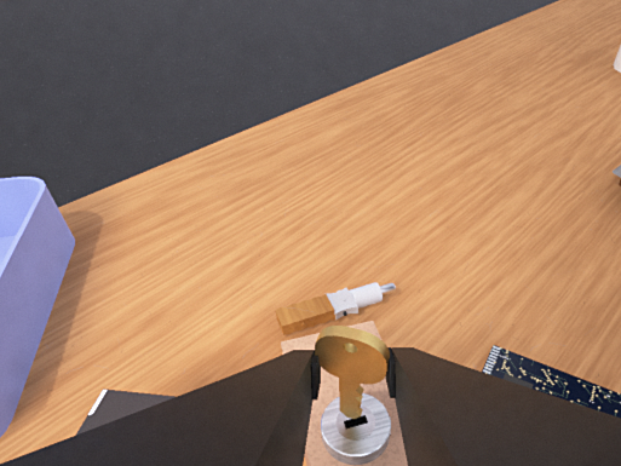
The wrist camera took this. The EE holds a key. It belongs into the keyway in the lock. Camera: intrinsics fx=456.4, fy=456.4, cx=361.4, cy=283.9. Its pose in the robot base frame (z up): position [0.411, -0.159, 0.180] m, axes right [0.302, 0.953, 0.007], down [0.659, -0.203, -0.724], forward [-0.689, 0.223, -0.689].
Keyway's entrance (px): [355, 422]
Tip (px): [351, 414]
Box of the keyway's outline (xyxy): [343, 415, 368, 429]
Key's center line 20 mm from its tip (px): [351, 382]
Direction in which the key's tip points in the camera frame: [-0.02, 0.69, 0.73]
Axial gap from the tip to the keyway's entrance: 4.0 mm
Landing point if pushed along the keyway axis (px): [351, 421]
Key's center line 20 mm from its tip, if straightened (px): [350, 379]
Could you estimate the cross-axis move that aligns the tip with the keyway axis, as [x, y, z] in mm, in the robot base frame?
[0.8, 1.2, 0.0]
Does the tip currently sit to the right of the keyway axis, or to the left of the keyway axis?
Left
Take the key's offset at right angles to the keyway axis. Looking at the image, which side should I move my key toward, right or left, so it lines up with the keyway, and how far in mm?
Right, 1.4 mm
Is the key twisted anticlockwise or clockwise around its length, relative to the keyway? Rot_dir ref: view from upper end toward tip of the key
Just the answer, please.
Clockwise
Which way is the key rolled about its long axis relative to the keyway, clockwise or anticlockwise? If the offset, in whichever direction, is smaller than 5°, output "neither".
Clockwise
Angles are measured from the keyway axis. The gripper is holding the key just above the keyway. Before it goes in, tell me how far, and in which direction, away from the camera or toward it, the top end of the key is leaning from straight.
3 degrees, toward the camera
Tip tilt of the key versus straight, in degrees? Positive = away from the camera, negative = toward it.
+3°
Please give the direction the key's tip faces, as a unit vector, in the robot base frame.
[-0.05, 0.00, -1.00]
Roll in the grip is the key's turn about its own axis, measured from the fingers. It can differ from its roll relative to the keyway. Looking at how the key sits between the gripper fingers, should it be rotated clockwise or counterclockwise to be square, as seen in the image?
Counterclockwise
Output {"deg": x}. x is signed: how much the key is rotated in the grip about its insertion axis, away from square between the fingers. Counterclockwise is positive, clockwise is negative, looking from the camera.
{"deg": -18}
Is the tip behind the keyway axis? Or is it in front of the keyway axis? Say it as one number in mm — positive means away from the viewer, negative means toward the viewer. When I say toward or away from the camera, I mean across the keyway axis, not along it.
0.4
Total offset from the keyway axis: 1.5 mm
